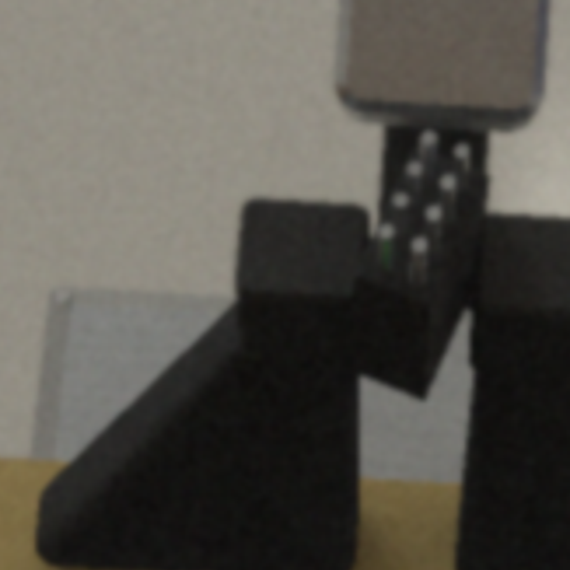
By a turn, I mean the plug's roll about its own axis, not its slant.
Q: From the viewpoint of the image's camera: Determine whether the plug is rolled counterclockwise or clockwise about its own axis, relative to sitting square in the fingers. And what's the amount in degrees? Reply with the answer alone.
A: 19.5° clockwise
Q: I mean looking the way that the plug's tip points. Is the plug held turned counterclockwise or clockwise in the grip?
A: counterclockwise
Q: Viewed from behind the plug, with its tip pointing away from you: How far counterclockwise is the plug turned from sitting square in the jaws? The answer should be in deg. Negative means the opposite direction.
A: 19.5
